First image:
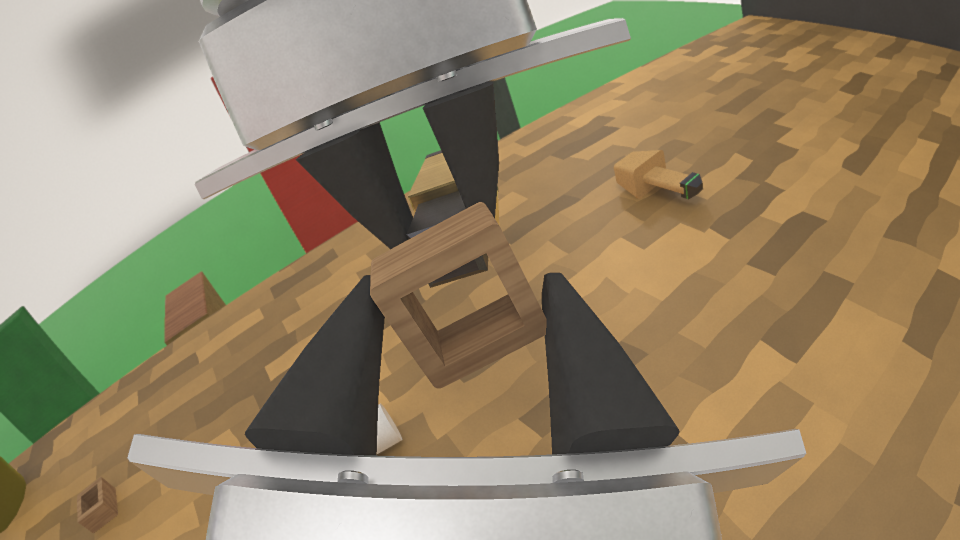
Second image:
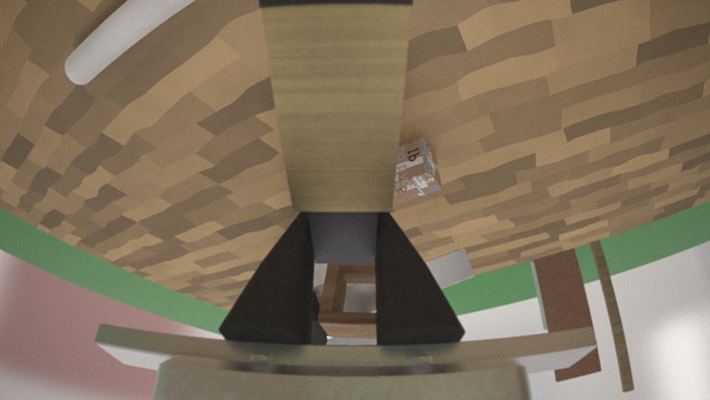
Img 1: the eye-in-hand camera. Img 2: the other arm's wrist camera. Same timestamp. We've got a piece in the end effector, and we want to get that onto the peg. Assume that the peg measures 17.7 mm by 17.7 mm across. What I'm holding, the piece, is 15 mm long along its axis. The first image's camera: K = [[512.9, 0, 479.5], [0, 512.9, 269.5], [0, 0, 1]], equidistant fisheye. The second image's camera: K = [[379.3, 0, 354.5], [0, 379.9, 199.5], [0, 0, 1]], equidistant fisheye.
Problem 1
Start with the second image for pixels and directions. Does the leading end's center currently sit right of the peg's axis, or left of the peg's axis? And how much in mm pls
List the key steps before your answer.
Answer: Leading end at [360, 288], peg at [345, 243]
Gap along the axis ≈ 23.6 mm
Pushed straight on, it lands at [361, 252]
Its miss has a component of 15.8 px right
Scale that way ≈ 3.17 px/mm
Offset = 15.8 / 3.17 = 5.0 mm
Answer: Right, 5.0 mm

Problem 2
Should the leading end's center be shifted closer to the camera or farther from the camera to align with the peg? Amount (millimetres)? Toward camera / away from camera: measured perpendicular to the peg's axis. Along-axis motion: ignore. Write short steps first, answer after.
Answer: The second image: leading end at [360, 288], peg at [345, 243]
The first image: leading end at [454, 281], peg at [447, 255]
Let g be the gap along the axis, d the offset away from the second image's camera, and s the offset to the right in the second image
s ≈ 5.0 mm
In the second image it looks 16.5 mm out along the axis: 0.58 g - 0.81 d + 0.03 s = 16.5
In the first image it looks 5.4 mm out along the axis: 0.43 g + 0.78 d - 0.45 s = 5.4
Solving: g = 23.7 mm, d = -3.2 mm
Answer: Farther, 3.2 mm

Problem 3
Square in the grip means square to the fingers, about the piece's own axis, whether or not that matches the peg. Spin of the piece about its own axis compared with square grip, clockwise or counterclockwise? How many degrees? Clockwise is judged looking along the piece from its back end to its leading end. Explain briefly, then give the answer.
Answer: Across its leading end, its midline runs from [323, 287] to [399, 288]
Square in the fingers, that would run from [324, 302] to [396, 273]
So it's rolled about 26° counterclockwise
Answer: Counterclockwise, 26 deg

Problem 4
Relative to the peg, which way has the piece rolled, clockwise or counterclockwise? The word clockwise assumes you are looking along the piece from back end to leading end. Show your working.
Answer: Across its leading end, its midline runs from [323, 287] to [399, 288]
Matched to the peg, that would run from [322, 291] to [399, 284]
So it's rolled about 7° counterclockwise
Answer: Counterclockwise

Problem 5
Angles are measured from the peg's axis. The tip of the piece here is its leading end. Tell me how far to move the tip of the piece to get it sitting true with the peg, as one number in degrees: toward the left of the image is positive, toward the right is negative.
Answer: -11°

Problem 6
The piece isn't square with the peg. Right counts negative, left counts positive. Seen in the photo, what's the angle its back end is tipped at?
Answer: -11°
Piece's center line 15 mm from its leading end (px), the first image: [464, 312]
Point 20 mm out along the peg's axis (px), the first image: [440, 291]
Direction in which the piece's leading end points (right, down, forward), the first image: [-0.18, -0.41, 0.90]
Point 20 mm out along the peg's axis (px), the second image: [346, 275]
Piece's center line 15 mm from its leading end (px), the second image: [367, 304]
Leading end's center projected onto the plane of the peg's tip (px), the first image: [460, 240]

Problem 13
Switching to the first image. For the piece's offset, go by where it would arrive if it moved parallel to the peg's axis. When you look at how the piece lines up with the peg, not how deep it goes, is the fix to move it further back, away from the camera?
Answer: Yes

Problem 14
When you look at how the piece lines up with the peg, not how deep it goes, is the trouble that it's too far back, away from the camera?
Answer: No
